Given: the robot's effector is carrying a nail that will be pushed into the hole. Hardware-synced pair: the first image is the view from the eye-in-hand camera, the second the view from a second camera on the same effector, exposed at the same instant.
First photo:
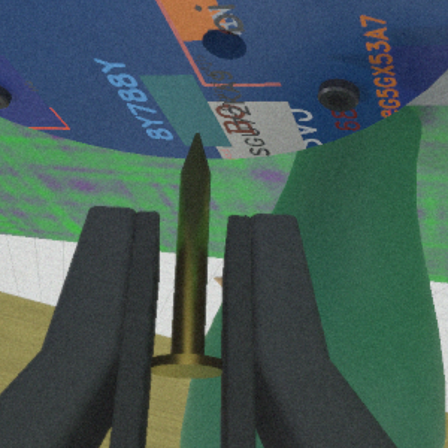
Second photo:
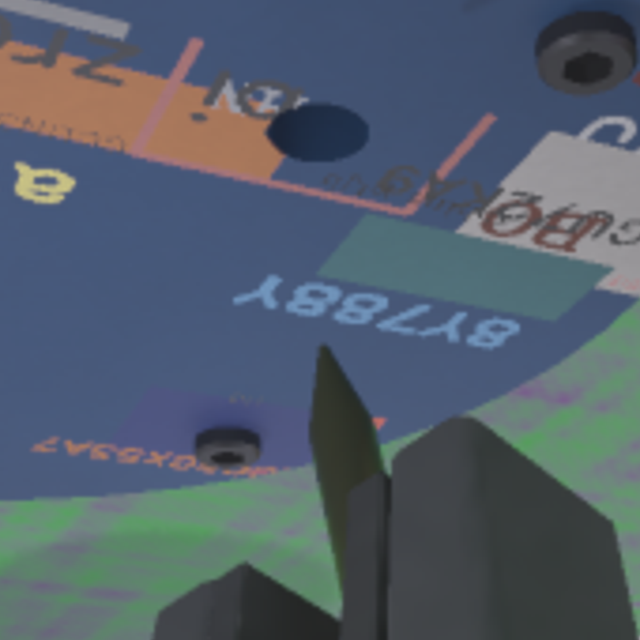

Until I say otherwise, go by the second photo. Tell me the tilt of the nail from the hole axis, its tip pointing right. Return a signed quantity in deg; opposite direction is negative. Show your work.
Tip at (323, 346)
10 mm back along its center line: (359, 514)
If it were straight, that would be at (329, 528)
The difference has a component of 30.5 px right
At about 20.5 px/mm, that's 30.5 / 20.5 = 1.5 mm
Its rear end leans asin(1.5 / 10) = 9° that way, so its tip points left
=> -9
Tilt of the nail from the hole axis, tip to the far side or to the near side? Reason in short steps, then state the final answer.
If it were straight, the nail would be seen about 63° from end-on
It's seen about 56° from end-on
Its rear end leans 63 - 56 = 7° to the near side, so its tip points to the far side
=> Far side
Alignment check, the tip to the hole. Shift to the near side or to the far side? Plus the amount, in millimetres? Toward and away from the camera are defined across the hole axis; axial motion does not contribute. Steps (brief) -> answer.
The second photo: tip at (323, 346), hole at (318, 133)
The first photo: tip at (197, 133), hole at (224, 44)
Let g be the gap along the axis, d the offset away from the second photo's camera, and s the offset to the right in the second photo
s ≈ -0.1 mm
In the second photo it looks 10.7 mm out along the axis: 0.83 g + 0.56 d = 10.7
In the first photo it looks -0.2 mm across the axis (right is positive): -0.62 d + 0.79 s = -0.2
Solving: g = 12.8 mm, d = 0.2 mm
=> Near side, 0.2 mm
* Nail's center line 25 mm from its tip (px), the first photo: (187, 353)
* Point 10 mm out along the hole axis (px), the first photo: (205, 113)
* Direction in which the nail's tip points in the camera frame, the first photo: [0.02, -0.92, 0.40]
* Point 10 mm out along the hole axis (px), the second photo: (324, 296)
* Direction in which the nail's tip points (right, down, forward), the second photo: [-0.23, -0.86, 0.46]
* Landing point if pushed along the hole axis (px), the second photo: (316, 135)
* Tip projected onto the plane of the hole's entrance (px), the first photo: (222, 44)
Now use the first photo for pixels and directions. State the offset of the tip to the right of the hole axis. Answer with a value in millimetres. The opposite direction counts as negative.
-0.2
